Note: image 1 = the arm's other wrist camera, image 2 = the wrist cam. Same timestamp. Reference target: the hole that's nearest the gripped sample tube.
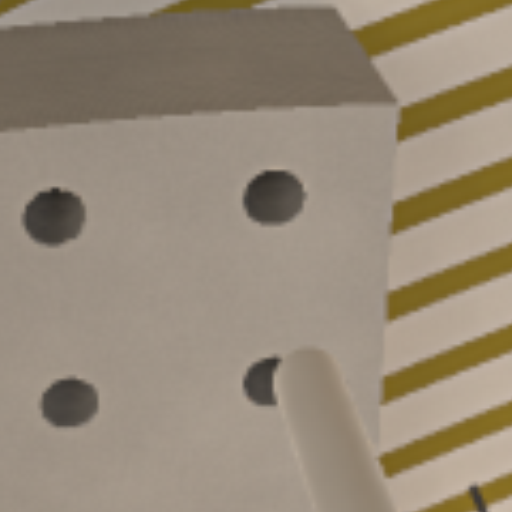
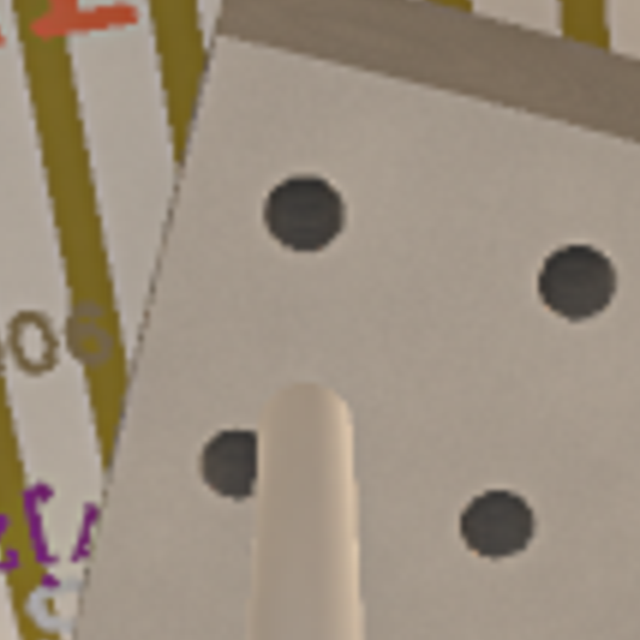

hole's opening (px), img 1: (274, 198)
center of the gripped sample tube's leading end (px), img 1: (305, 374)
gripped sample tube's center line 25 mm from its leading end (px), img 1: (349, 494)
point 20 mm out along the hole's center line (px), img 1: (297, 257)
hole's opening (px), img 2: (304, 214)
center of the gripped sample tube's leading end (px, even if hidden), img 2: (305, 421)
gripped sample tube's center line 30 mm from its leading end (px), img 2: (305, 571)
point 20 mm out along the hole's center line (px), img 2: (304, 272)
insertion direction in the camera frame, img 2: [0.00, -0.57, 0.82]
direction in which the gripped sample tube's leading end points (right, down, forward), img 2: [0.00, -0.56, 0.83]
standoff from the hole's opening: 49 mm
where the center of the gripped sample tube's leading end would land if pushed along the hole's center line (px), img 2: (305, 249)
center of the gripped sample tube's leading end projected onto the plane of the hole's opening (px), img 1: (246, 207)
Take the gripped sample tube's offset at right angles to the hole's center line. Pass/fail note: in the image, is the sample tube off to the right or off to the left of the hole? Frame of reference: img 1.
Off to the left
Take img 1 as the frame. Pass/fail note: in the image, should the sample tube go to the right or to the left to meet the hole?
To the right
